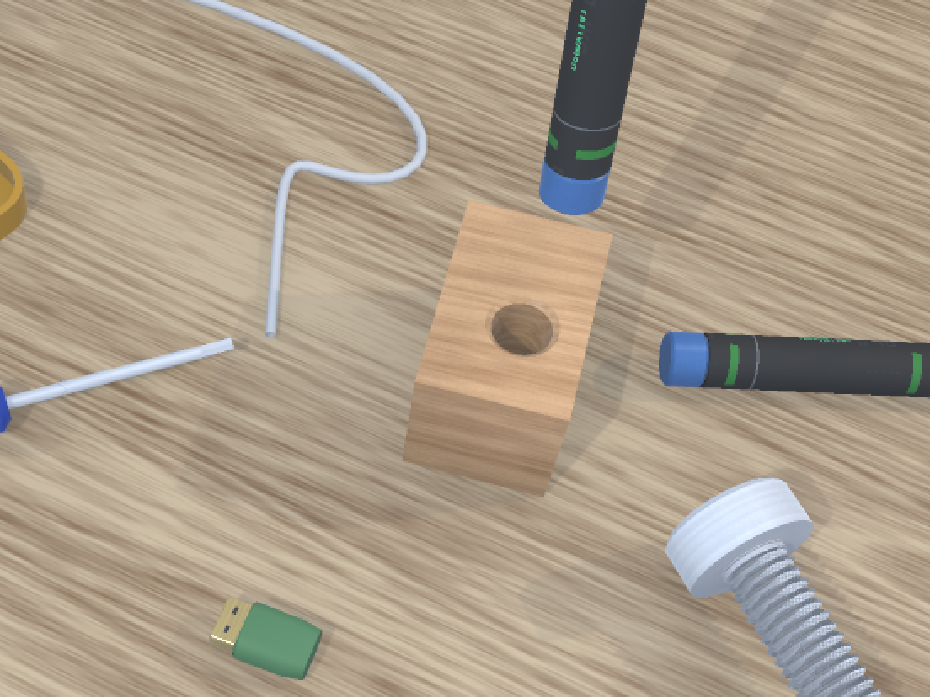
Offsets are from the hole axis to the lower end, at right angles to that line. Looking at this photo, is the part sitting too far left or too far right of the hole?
It's sitting too far right.
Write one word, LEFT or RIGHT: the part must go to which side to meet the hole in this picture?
LEFT
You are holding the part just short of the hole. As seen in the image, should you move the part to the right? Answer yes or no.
No
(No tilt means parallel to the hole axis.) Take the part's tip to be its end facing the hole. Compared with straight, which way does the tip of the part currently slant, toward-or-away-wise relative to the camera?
Toward the camera
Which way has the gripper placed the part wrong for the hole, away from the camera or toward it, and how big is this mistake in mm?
Away from the camera, 9.9 mm.
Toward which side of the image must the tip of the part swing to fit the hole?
Left
